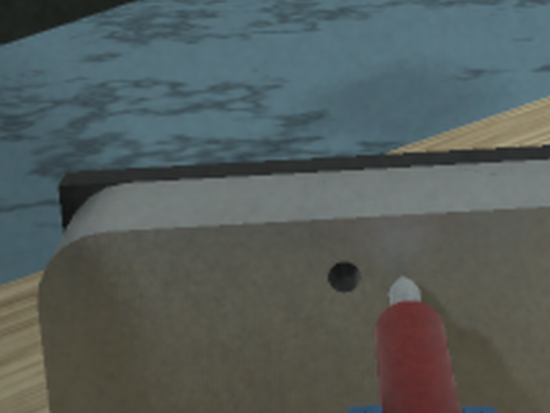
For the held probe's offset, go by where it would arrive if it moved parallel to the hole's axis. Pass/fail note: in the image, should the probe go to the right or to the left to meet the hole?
To the left
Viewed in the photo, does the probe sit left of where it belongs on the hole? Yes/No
No
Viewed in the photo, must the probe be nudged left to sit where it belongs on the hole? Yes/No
Yes
